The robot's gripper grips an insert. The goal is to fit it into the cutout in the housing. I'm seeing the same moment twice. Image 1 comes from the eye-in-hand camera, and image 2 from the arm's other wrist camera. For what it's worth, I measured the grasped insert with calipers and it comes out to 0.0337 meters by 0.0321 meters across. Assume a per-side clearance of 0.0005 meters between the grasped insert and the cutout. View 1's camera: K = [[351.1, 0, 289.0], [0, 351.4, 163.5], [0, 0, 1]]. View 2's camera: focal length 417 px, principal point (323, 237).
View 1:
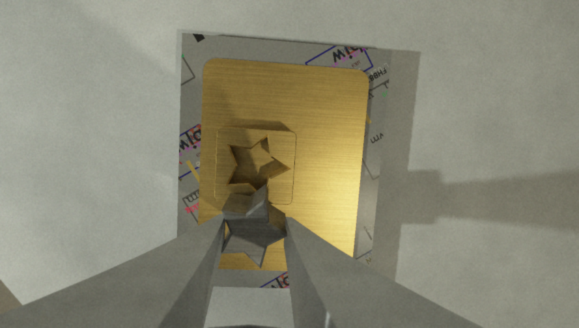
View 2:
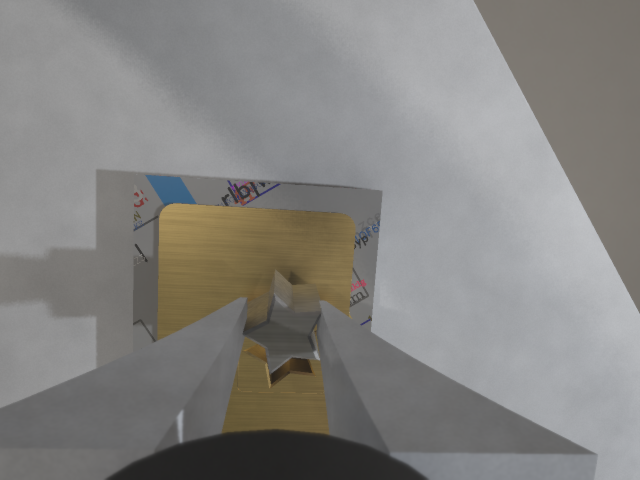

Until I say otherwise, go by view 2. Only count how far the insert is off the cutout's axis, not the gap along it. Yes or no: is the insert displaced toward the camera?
Yes

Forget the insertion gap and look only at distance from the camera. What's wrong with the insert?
Too close to the camera.
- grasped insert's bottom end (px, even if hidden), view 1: (254, 211)
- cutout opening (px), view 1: (255, 166)
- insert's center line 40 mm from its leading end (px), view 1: (251, 232)
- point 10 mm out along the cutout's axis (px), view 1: (255, 169)
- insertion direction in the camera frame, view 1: [-0.08, -0.14, 0.99]
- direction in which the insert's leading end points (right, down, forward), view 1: [-0.06, -0.11, 0.99]
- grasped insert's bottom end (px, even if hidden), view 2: (284, 302)
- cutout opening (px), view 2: (284, 352)
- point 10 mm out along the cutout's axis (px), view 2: (283, 361)
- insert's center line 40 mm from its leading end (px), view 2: (285, 333)
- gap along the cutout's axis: 0.6 mm
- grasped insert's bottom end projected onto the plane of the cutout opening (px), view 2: (284, 302)
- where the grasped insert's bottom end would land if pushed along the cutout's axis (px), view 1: (254, 211)
